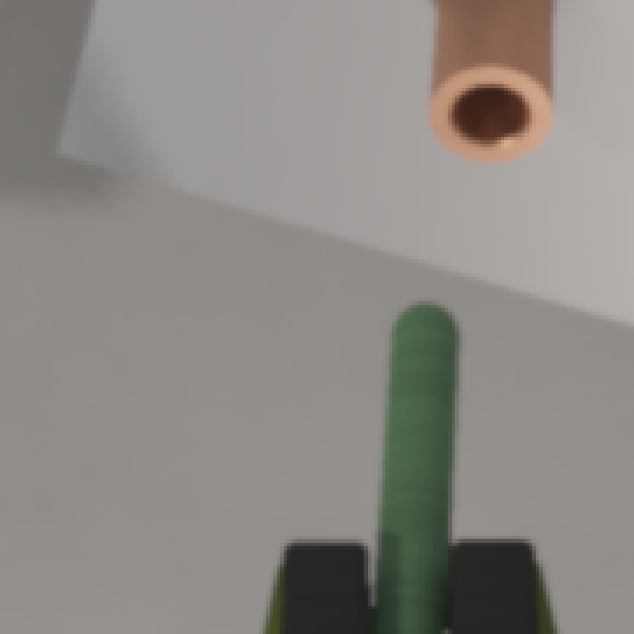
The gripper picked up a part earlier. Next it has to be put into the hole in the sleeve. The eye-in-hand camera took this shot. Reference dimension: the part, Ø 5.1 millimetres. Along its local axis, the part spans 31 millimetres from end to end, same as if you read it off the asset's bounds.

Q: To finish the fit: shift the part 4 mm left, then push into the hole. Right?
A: Not yet. That move goes the wrong way. Swing the part's back end 2° to the near side, pivoting on its leading end. Shift the part 4 mm right. Then guide it straight in.
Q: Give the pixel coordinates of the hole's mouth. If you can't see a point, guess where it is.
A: (490, 116)
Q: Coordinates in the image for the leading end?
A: (427, 311)
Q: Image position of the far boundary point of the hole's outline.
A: (488, 145)
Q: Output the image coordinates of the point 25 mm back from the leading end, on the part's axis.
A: (410, 601)
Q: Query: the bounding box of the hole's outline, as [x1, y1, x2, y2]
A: [452, 86, 528, 145]
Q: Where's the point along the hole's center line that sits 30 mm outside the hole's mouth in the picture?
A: (477, 405)
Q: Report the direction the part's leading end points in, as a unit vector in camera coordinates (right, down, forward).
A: [0.06, -0.87, 0.50]
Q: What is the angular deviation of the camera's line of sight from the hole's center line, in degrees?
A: 42°
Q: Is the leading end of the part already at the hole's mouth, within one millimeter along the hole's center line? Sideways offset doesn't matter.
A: no
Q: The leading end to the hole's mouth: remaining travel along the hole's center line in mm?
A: 21 mm
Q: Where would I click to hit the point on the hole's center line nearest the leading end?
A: (481, 316)
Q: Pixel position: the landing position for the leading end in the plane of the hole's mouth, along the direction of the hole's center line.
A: (440, 111)
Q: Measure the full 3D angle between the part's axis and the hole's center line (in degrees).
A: 2°
